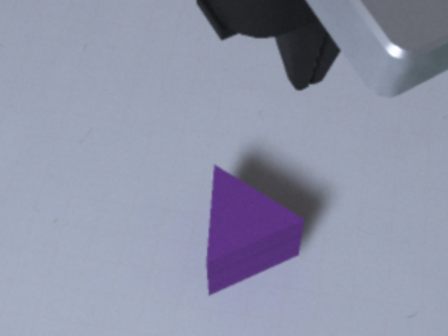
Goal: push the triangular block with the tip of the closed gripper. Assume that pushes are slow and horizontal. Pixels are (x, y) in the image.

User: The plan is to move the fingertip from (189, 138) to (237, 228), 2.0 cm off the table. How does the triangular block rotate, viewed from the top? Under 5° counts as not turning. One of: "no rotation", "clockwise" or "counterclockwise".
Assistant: no rotation
